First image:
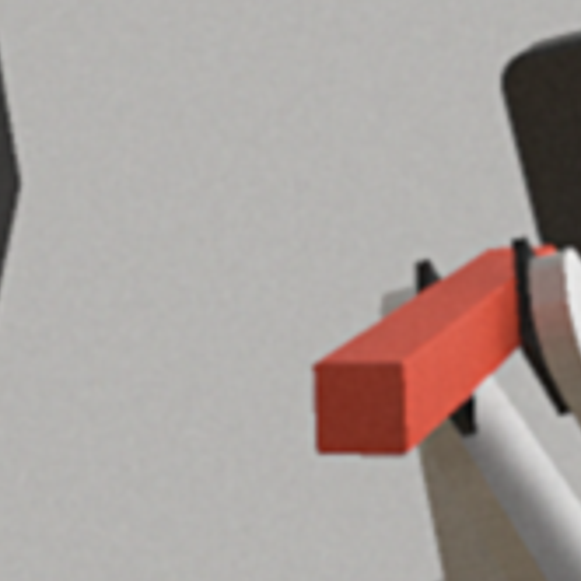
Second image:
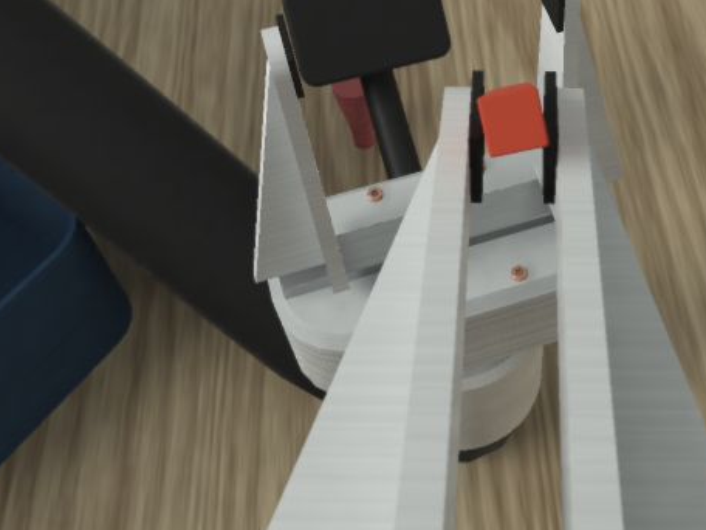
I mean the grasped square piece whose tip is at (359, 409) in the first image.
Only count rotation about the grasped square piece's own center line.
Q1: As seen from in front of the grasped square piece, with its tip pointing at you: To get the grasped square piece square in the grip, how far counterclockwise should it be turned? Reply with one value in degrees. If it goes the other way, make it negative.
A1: 12
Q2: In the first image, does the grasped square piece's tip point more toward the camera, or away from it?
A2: Toward
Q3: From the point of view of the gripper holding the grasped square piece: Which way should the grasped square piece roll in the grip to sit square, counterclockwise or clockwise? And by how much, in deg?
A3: Clockwise, 12°
